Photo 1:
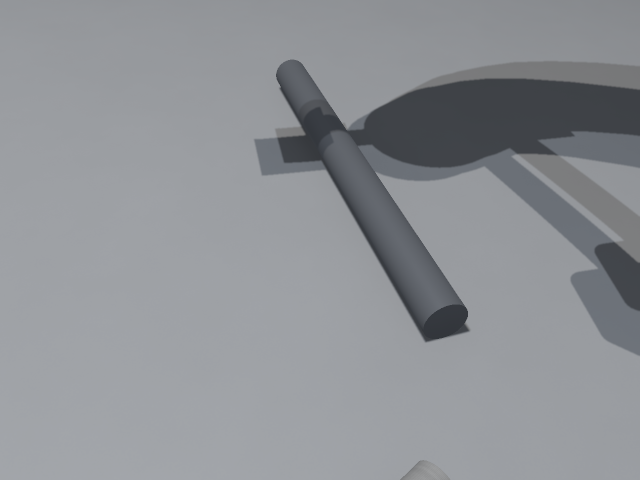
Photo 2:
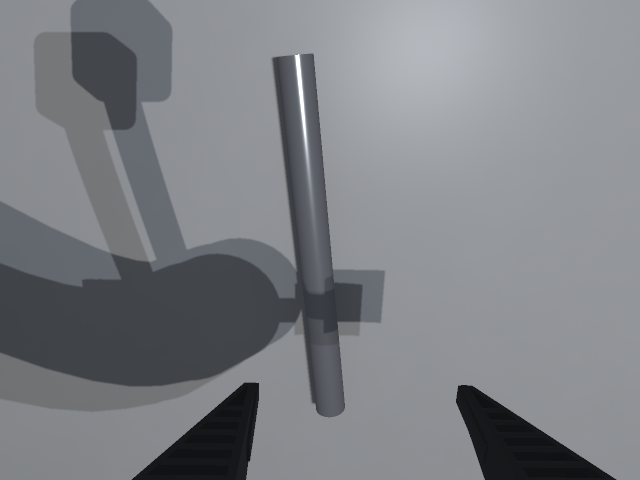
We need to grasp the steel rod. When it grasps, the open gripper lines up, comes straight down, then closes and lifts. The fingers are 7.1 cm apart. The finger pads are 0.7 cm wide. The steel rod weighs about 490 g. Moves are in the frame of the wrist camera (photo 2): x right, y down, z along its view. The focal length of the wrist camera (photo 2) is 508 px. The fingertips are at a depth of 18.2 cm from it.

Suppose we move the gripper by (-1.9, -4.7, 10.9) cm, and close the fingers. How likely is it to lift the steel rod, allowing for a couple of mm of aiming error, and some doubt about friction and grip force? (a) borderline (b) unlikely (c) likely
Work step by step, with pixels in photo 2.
Open fingertips: (247, 251) and (371, 253)
Their height above the table: 1.6 cm
Way in: clear.
The fingers overlap it by 0.3 cm from their tips.
They meet a corner or a slope.
That's too steep for friction to hold.
Answer: b

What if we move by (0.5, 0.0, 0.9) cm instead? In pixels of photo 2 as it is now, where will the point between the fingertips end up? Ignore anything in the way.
(369, 385)

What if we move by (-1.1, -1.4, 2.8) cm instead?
(326, 337)

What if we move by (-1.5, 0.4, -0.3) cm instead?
(316, 405)
